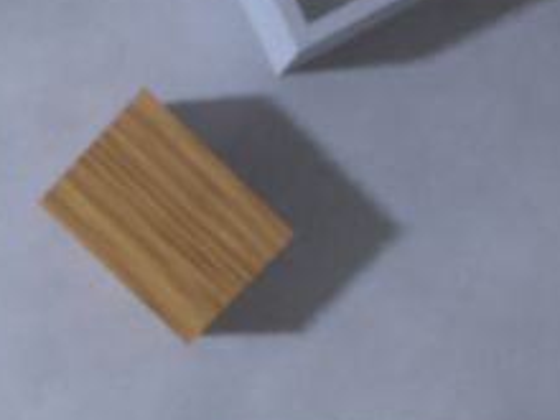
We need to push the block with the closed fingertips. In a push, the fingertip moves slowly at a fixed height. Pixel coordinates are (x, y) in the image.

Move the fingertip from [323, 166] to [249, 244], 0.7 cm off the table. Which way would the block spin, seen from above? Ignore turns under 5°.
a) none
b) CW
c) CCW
b
